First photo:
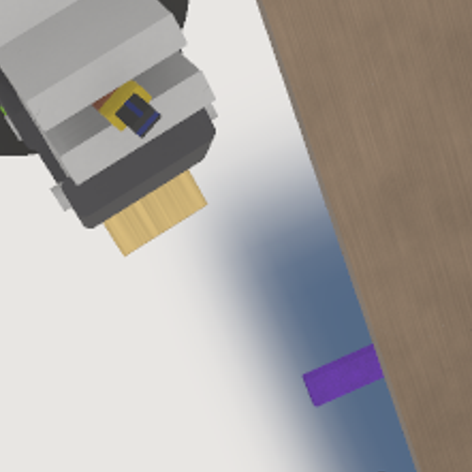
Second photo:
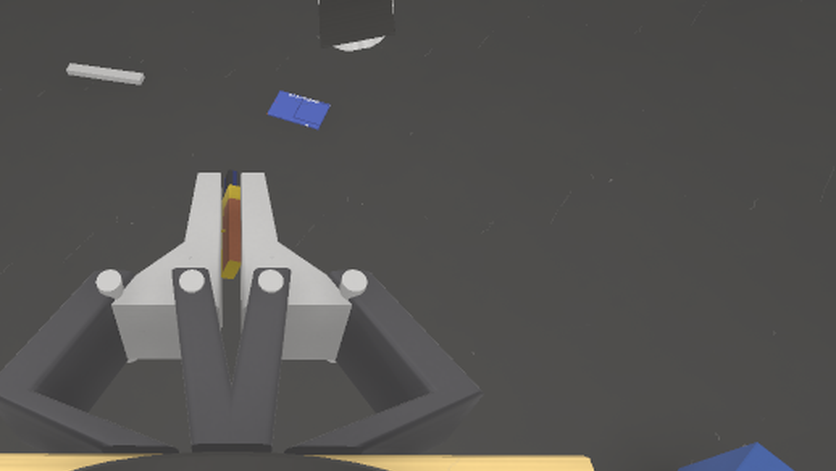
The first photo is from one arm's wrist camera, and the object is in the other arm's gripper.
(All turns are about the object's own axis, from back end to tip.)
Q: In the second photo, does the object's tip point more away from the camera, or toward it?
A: Away
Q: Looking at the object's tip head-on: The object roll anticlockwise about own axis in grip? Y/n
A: Yes
